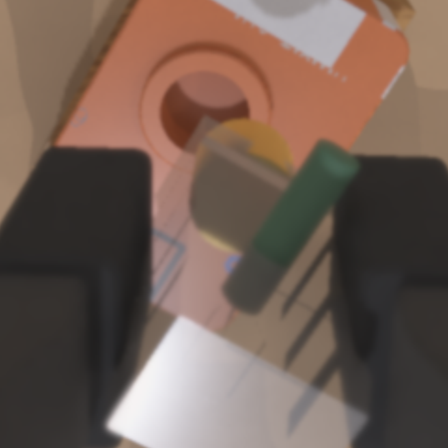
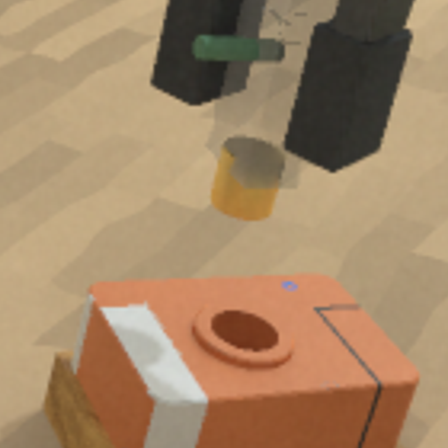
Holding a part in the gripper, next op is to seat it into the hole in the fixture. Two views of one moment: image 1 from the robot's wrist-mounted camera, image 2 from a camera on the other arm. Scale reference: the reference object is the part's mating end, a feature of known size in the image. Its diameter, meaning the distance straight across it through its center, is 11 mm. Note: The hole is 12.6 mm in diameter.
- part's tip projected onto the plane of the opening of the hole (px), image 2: (210, 319)
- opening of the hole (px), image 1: (204, 114)
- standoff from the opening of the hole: 23 mm

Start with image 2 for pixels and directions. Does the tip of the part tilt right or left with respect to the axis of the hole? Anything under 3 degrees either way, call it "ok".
ok
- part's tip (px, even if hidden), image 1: (244, 163)
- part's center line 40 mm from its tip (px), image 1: (238, 384)
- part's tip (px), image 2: (240, 205)
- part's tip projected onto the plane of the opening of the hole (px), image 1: (248, 97)
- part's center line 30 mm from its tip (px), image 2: (281, 44)
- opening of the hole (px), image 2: (244, 330)
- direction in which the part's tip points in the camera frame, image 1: [0.02, -0.25, 0.97]
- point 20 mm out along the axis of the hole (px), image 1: (193, 171)

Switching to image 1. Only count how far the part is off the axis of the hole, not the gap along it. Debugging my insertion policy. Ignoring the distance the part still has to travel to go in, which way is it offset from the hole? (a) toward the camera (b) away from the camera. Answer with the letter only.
a

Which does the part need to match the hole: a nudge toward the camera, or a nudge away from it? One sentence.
It needs a nudge away from the camera.
